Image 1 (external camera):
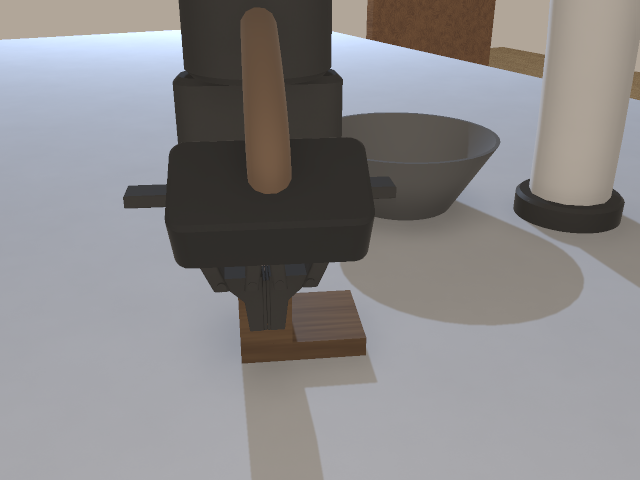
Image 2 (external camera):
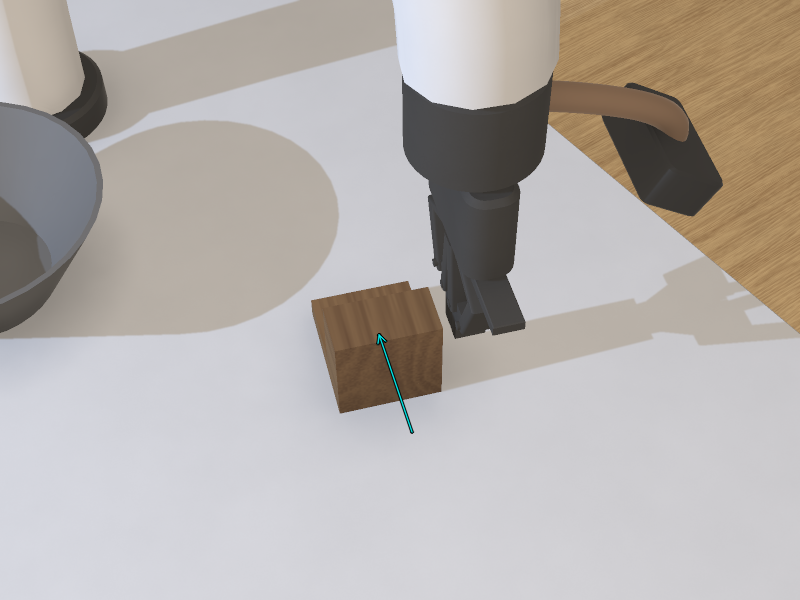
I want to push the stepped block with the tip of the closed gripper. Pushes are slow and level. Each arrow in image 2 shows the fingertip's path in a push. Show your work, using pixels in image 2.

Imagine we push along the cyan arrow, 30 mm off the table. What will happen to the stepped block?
Center of mass: [379, 344]
Path: [412, 432] to [379, 334]
The line of the push goes through the center of mass.
That leaves almost no lever to turn it.
Answer: It slides along with almost no turn.
